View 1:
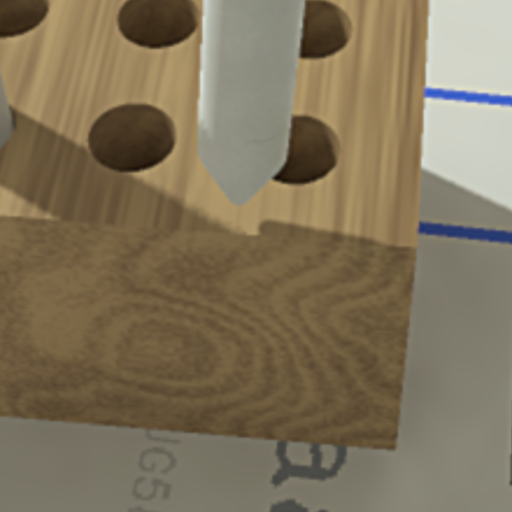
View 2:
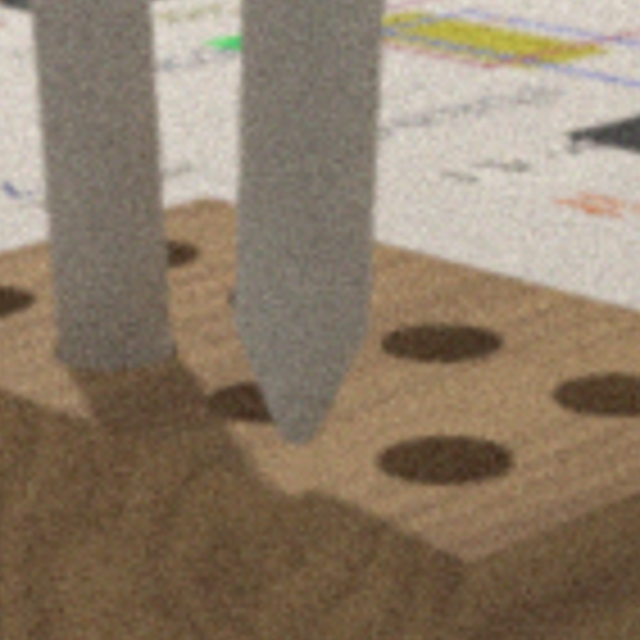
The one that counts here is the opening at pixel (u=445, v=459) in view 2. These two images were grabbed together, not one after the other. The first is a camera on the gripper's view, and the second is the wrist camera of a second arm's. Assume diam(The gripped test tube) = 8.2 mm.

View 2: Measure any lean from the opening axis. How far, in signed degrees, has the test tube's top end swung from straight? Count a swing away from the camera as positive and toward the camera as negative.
-2°
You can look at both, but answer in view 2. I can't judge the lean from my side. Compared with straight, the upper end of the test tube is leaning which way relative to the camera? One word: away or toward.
toward
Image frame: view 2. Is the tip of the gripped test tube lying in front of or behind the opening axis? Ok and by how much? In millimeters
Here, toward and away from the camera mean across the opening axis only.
In front, 2.3 mm
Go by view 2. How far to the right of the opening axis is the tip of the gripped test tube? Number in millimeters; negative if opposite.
-9.2
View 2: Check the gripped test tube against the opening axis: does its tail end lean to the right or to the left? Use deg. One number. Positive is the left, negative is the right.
-4
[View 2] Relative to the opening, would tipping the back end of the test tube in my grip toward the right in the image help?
No
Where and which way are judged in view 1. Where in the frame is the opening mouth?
[295, 149]
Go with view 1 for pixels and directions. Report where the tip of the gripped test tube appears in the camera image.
[238, 196]
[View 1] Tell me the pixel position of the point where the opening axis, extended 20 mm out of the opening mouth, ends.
[295, 10]
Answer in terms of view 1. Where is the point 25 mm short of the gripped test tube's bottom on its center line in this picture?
[253, 13]
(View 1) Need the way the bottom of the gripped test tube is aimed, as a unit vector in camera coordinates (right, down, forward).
[-0.08, 0.67, 0.74]
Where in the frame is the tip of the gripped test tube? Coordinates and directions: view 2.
[297, 437]
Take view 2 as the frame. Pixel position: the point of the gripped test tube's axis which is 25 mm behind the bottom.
[312, 33]
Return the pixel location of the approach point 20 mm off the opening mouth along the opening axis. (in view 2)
[441, 145]
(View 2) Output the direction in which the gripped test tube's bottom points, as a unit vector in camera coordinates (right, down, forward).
[-0.04, 0.88, 0.48]
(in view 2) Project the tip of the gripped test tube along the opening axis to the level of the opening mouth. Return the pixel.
[299, 476]
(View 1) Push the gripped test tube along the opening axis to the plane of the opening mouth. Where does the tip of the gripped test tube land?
[239, 212]
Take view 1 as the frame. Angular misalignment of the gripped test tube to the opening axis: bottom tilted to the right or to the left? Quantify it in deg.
Left, 5°
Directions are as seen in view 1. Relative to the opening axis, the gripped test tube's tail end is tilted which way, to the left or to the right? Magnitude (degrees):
Right, 5°
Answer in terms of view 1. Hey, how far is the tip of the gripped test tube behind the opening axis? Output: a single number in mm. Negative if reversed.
-7.6
